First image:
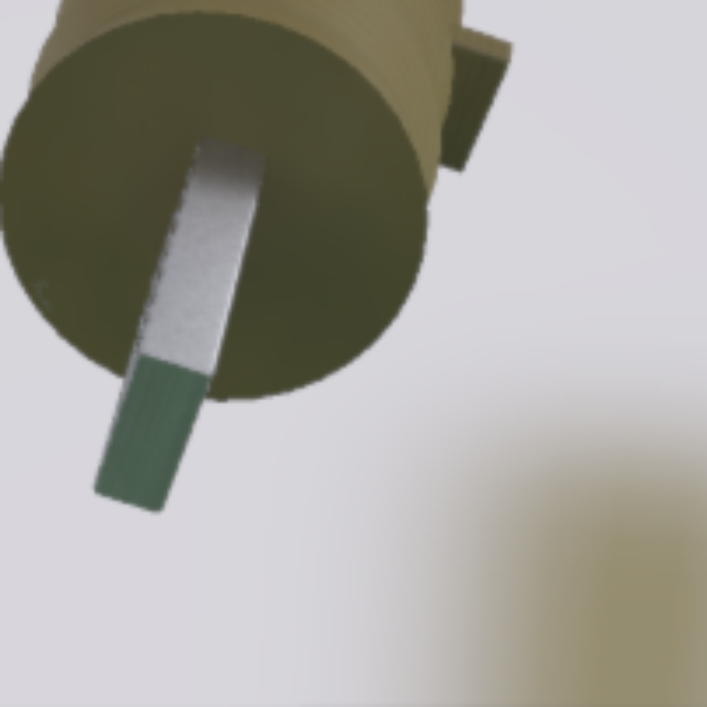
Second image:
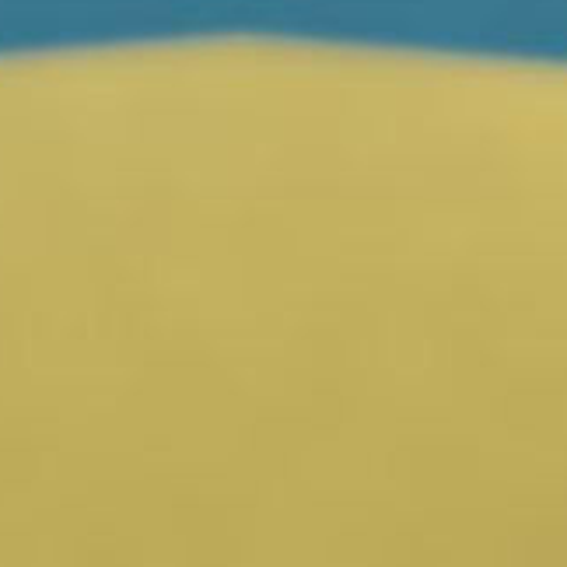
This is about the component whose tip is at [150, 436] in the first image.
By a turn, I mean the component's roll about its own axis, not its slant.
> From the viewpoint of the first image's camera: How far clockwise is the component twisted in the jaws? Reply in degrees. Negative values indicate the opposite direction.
18

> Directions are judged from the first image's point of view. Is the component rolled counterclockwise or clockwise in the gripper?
Clockwise

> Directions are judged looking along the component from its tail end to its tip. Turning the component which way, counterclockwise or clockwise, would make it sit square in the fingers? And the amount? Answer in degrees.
18° clockwise
